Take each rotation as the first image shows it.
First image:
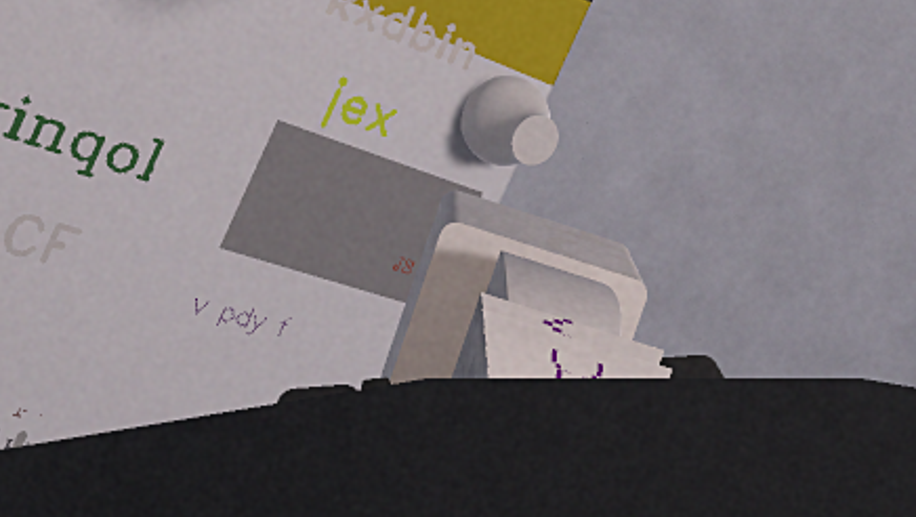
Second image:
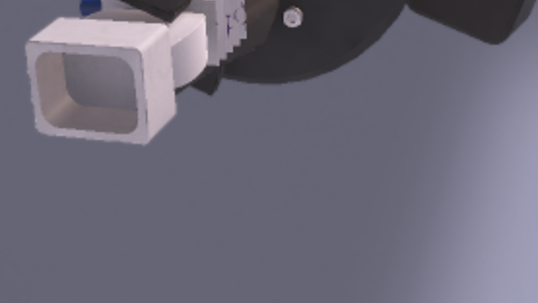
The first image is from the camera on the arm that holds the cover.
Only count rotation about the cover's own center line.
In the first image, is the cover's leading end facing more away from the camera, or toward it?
Away

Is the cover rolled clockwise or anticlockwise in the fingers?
Clockwise
